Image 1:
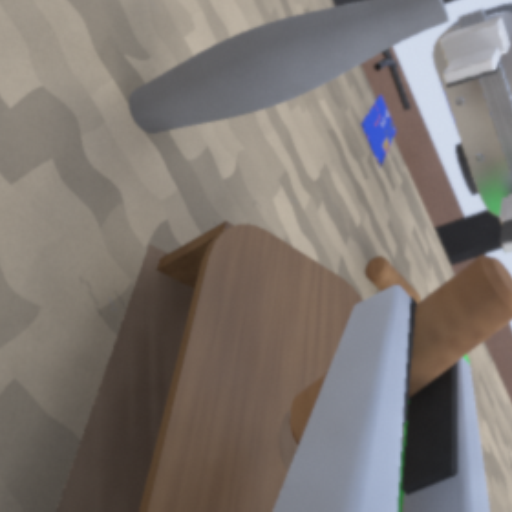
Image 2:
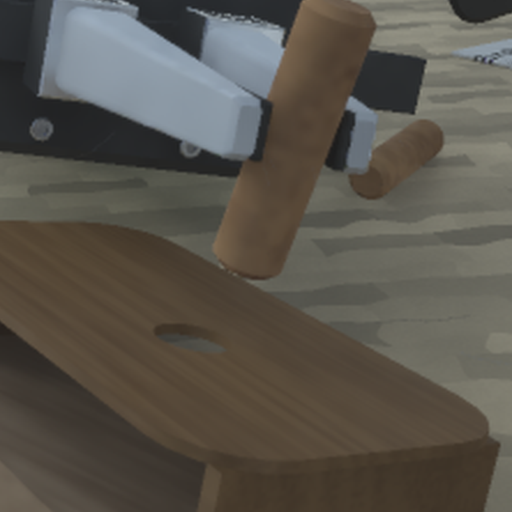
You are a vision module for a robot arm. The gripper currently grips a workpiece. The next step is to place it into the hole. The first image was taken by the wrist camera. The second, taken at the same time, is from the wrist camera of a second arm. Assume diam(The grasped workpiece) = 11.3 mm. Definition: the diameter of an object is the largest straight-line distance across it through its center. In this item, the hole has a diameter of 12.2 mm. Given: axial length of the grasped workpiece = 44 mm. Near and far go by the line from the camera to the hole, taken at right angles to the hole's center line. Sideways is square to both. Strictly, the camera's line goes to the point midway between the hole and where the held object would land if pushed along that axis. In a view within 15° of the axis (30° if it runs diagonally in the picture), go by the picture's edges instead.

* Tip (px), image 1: (306, 429)
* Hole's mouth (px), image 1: (301, 442)
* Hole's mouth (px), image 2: (192, 337)
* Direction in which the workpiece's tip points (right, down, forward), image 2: [-0.27, 0.89, 0.36]
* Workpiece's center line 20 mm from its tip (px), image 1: (397, 361)
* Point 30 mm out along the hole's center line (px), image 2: (229, 146)
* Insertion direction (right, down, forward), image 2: [-0.16, 0.96, 0.21]

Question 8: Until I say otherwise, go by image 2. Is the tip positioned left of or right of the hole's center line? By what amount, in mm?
5.6 mm right

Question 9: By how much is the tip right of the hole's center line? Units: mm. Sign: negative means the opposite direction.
5.6

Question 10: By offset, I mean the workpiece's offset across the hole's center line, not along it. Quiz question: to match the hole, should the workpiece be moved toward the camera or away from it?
Toward it

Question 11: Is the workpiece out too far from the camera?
Yes
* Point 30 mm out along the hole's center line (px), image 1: (431, 384)
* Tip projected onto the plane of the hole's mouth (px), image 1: (261, 450)
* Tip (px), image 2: (244, 267)
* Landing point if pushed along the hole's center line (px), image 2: (231, 328)

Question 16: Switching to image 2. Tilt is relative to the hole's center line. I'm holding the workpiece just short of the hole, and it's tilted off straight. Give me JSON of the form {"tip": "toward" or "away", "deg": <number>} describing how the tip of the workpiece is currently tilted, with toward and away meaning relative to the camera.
{"tip": "away", "deg": 8}

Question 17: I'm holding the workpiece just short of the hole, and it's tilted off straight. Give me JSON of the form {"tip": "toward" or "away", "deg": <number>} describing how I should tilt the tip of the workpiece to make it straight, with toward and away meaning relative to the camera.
{"tip": "toward", "deg": 8}

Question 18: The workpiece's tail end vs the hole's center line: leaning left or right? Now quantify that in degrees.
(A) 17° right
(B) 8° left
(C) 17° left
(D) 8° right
D
